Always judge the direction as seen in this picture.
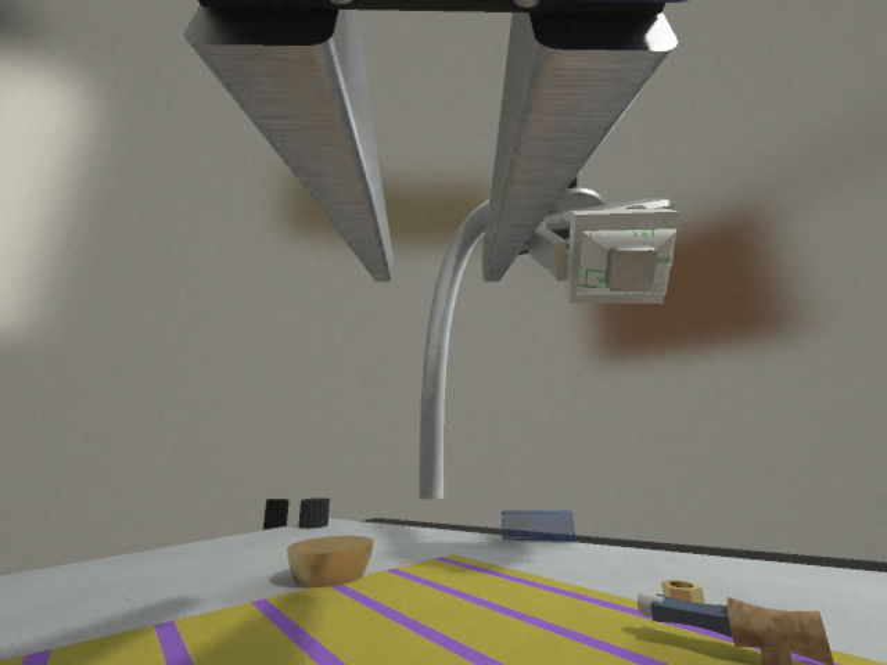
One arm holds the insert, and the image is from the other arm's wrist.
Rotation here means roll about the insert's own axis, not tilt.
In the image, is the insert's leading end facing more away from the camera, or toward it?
toward

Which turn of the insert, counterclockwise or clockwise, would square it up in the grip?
counterclockwise
